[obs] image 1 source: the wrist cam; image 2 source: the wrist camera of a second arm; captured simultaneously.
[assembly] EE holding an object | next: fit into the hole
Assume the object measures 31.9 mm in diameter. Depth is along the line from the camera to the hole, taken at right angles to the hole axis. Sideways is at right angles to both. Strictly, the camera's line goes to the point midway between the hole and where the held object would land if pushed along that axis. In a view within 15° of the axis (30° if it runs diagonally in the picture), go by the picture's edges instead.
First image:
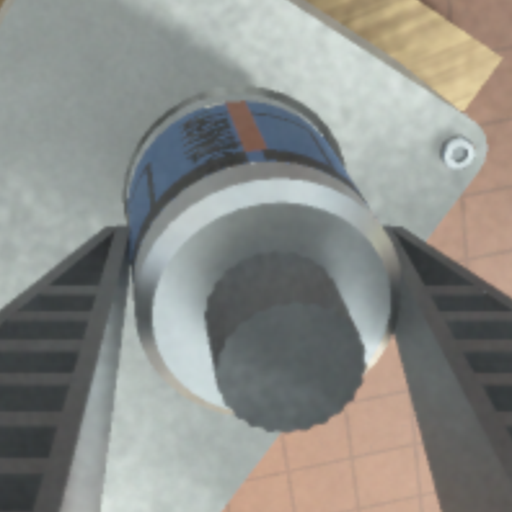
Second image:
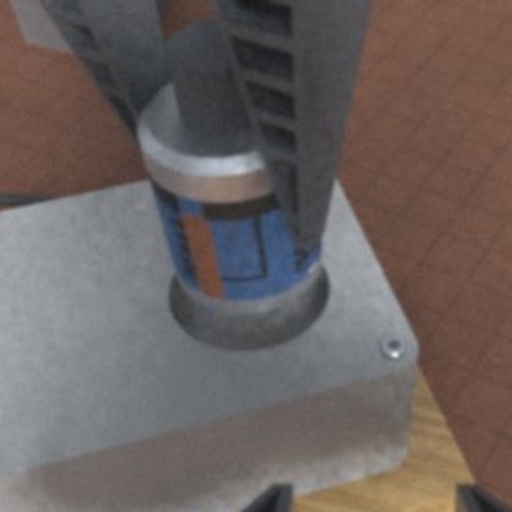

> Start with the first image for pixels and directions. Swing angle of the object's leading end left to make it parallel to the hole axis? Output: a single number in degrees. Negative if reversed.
1

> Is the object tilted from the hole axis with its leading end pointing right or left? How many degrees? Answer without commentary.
right, 1 degree

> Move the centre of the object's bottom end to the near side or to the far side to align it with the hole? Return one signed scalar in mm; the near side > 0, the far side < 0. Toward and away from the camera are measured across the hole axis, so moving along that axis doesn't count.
-2.8

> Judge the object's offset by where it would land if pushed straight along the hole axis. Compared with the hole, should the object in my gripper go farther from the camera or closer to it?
It should go farther from the camera.
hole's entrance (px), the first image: (236, 194)
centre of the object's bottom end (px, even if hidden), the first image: (232, 190)
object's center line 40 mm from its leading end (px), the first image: (276, 322)
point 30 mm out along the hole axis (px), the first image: (271, 281)
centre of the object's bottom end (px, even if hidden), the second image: (250, 266)
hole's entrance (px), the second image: (249, 289)
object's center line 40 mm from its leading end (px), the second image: (221, 97)
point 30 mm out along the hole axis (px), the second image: (232, 176)
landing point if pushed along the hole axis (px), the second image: (252, 280)
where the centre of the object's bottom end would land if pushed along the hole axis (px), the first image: (228, 180)

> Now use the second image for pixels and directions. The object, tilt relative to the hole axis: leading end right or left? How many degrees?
right, 1 degree
